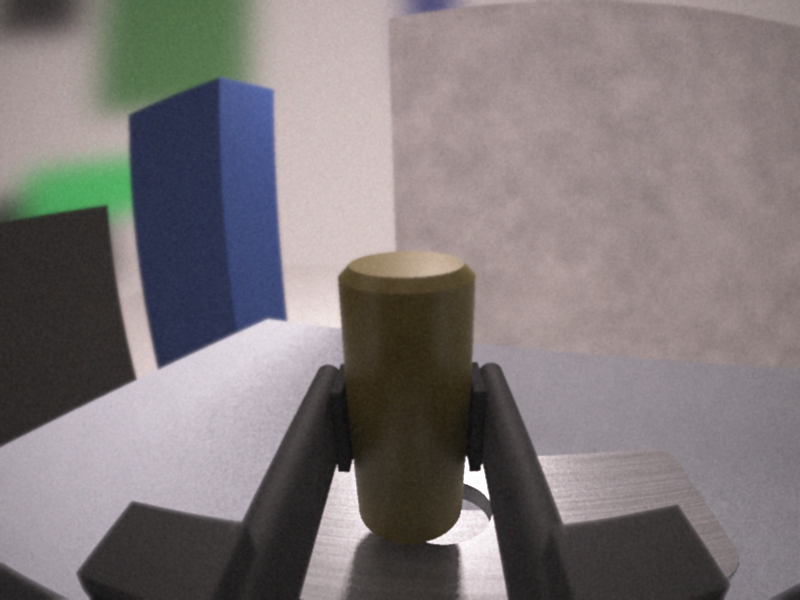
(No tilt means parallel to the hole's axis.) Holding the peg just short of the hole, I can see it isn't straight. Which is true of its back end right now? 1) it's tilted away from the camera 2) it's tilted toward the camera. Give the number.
2
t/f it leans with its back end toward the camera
true
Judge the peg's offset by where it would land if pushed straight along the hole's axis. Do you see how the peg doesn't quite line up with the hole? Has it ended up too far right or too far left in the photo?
It's ended up too far left.
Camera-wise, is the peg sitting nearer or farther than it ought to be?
nearer
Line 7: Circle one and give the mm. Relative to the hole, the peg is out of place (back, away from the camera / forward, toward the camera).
Forward, toward the camera, 5.6 mm
